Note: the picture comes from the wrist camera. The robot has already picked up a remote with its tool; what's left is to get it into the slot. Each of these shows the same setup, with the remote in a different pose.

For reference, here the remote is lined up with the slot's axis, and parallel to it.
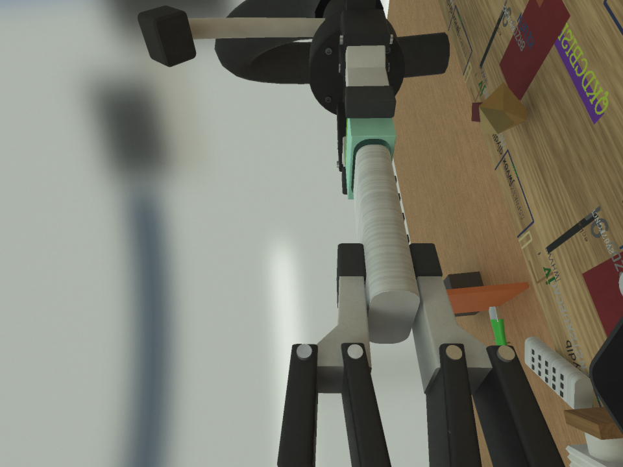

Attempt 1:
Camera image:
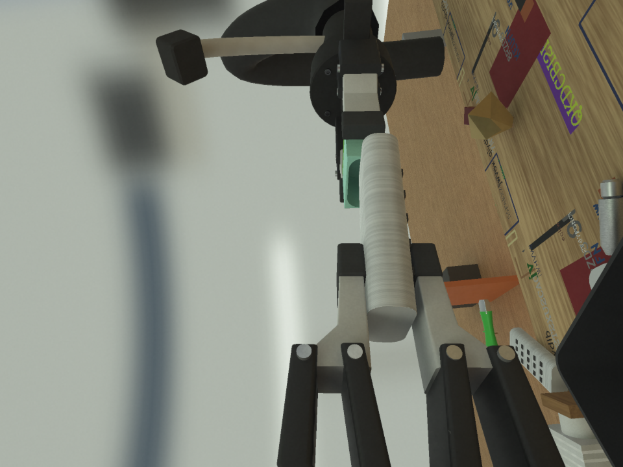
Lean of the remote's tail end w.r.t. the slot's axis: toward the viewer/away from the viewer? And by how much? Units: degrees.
7 degrees away
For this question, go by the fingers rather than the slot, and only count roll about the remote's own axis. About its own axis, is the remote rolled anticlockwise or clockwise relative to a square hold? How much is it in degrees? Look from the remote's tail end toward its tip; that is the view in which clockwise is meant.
0 degrees
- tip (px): [377, 161]
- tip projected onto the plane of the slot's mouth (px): [373, 134]
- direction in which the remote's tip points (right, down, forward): [0.05, -0.82, 0.56]
